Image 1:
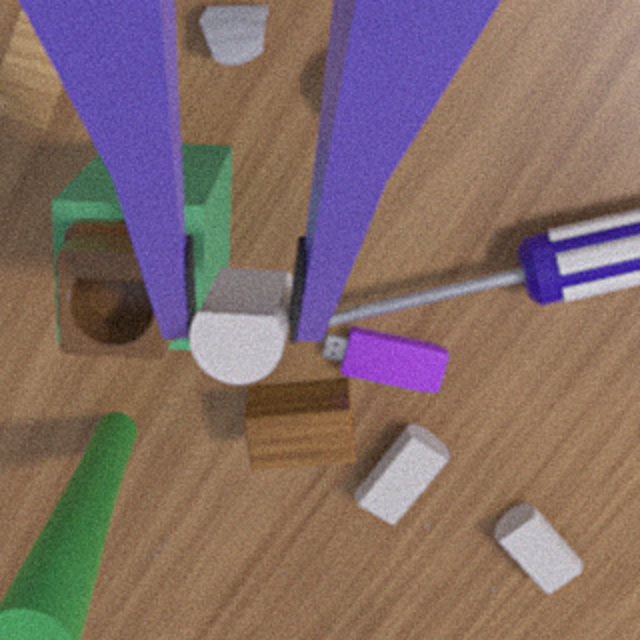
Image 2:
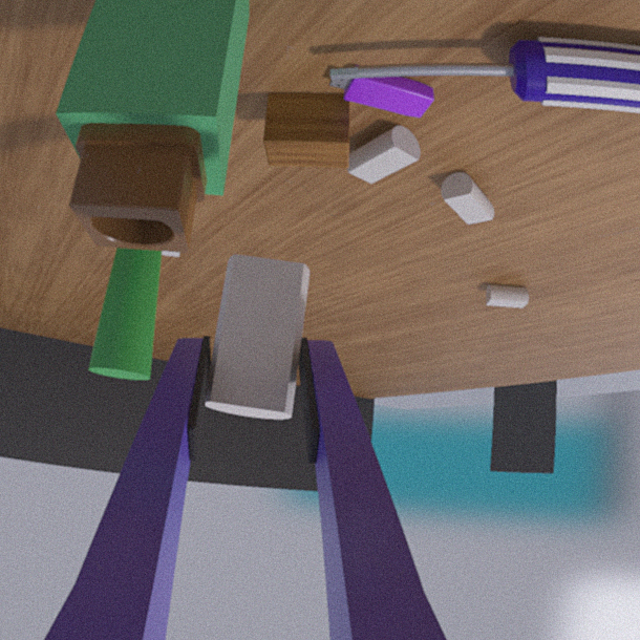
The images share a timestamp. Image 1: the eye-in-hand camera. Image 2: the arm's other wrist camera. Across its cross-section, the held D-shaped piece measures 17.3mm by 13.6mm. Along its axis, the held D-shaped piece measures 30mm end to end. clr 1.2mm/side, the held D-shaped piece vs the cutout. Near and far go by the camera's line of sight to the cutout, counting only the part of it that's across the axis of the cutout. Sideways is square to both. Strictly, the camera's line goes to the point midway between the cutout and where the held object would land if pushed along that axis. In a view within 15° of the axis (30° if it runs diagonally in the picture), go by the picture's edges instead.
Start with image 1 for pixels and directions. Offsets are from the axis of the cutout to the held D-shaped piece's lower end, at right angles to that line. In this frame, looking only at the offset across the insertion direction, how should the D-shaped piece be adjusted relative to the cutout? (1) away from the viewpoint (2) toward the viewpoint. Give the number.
1
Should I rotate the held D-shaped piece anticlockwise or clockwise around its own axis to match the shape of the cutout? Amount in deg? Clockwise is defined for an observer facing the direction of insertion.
clockwise, 1°
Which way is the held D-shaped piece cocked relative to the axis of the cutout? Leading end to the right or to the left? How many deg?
right, 3°
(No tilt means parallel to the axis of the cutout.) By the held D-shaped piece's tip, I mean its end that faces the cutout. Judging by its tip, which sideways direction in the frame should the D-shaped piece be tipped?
Left
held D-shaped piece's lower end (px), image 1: [254, 291]
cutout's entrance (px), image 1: [110, 306]
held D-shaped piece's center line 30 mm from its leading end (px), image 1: [236, 339]
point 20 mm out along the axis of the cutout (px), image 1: [92, 339]
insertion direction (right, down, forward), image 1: [0.08, -0.41, 0.91]
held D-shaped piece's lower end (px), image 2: [268, 268]
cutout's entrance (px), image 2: [131, 230]
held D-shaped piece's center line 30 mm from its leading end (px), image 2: [247, 409]
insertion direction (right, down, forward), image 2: [0.11, -0.97, 0.20]
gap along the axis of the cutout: 10 mm
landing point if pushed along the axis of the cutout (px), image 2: [272, 226]
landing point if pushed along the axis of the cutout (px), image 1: [257, 276]
